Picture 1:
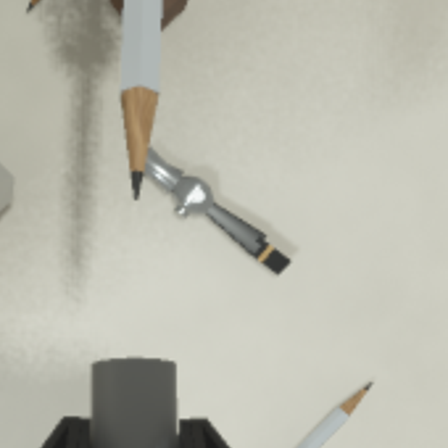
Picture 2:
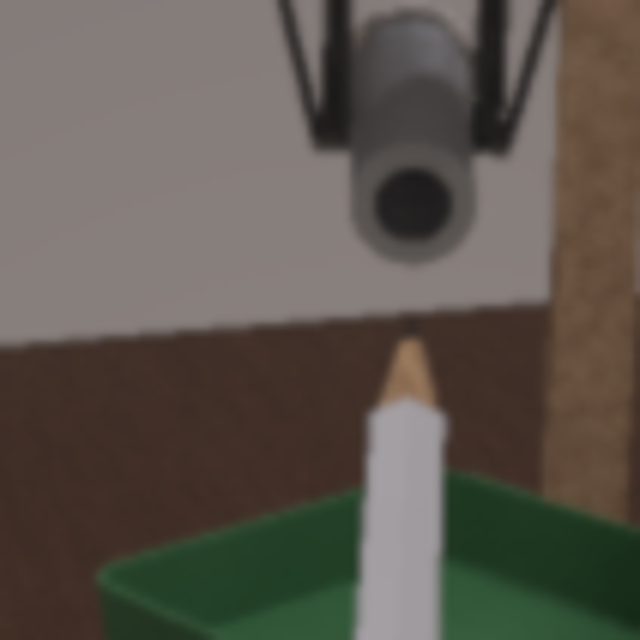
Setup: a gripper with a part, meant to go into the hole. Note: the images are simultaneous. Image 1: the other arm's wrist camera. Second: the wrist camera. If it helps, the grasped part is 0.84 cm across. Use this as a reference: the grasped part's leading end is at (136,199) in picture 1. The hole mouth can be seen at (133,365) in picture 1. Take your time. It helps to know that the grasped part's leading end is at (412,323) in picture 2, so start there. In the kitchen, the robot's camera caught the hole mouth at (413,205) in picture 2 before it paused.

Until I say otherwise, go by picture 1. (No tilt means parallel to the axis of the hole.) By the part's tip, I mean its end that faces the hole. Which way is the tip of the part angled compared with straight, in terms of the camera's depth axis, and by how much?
Toward the camera, 2°

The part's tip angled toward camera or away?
toward

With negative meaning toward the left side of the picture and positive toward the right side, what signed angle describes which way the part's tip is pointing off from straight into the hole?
-2°

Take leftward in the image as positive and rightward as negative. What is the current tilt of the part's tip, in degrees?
2°

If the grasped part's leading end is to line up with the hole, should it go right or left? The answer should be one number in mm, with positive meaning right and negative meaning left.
-0.6

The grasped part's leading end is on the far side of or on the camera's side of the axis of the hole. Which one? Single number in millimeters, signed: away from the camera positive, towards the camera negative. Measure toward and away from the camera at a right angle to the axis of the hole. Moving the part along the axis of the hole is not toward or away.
-1.8
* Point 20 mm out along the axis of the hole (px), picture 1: (133,258)
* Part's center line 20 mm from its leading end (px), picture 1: (139,97)
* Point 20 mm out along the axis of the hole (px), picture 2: (415,288)
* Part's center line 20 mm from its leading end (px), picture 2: (407,431)
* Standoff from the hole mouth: 30.7 mm
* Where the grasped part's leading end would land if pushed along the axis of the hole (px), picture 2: (409,191)
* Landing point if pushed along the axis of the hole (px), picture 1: (137,363)

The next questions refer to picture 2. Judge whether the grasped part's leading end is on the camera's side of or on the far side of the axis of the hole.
Camera's side

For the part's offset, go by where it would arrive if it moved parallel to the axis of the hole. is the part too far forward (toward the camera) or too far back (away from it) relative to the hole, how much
too far forward, 1.8 mm
